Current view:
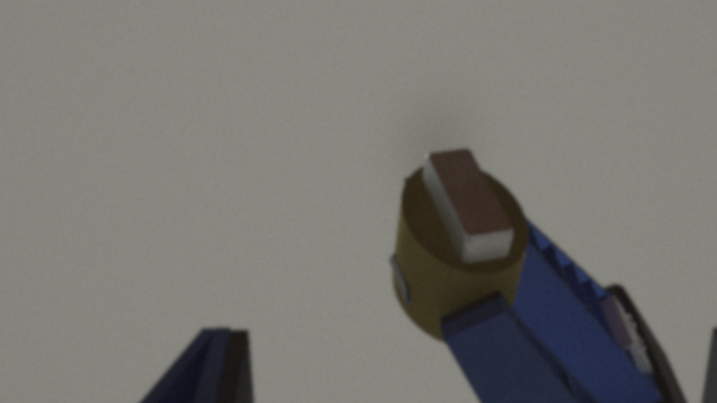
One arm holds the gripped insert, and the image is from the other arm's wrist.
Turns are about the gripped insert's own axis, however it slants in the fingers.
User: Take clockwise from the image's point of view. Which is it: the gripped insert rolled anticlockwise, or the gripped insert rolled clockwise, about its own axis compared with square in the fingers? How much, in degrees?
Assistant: anticlockwise, 8°
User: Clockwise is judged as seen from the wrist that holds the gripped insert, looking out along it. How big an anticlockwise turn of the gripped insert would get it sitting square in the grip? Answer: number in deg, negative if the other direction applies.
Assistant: 8
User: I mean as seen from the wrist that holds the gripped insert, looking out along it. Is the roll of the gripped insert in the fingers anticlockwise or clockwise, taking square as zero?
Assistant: clockwise
